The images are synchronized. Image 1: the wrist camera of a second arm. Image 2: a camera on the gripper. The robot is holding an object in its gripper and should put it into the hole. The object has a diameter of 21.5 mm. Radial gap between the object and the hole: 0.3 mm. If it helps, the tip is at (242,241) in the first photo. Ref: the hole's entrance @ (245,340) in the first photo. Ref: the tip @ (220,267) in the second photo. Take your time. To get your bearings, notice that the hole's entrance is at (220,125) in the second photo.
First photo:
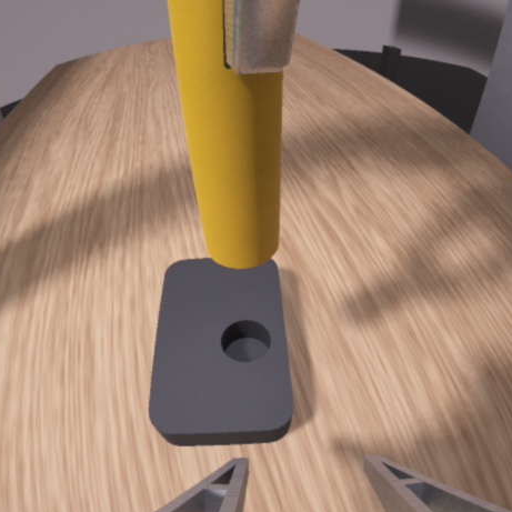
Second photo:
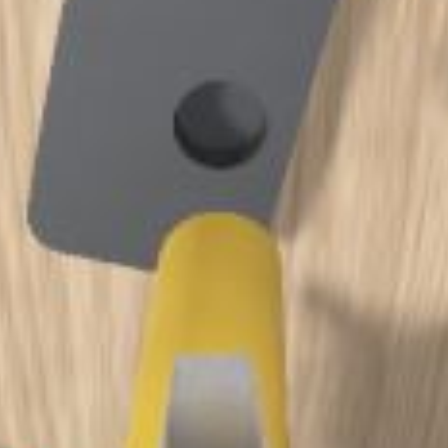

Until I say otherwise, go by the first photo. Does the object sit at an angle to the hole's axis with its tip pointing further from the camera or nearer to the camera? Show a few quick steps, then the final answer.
If it were straight, the object would be seen about 49° from end-on
It's seen about 46° from end-on
Its rear end leans 49 - 46 = 3° nearer to the camera, so its tip points further from the camera
Answer: further

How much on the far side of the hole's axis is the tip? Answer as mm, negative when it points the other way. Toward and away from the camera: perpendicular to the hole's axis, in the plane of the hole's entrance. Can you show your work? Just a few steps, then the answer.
The first photo: tip at (242,241), hole at (245,340)
The second photo: tip at (220,267), hole at (220,125)
Let g be the gap along the axis, d the offset away from the first photo's camera, and s the offset to the right in the first photo
s ≈ 1.2 mm
In the first photo it looks 28.7 mm out along the axis: 0.54 g + 0.84 d - 0.01 s = 28.7
In the second photo it looks 24.8 mm out along the axis: 0.31 g - 0.93 d + 0.2 s = 24.8
Solving: g = 62.1 mm, d = -5.7 mm
Answer: -5.7
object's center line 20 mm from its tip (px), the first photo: (238,185)
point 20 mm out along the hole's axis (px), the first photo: (243,312)
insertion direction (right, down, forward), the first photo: [-0.02, 0.56, 0.83]
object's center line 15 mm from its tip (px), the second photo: (217,311)
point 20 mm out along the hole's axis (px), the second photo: (220,154)
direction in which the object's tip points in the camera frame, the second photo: [0.07, -0.62, 0.78]
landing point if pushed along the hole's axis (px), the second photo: (220,150)
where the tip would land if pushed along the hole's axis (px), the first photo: (249,351)

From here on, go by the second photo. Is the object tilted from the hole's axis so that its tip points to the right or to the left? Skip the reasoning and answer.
right

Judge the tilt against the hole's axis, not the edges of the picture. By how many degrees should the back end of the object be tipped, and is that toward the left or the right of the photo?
2°, toward the right.
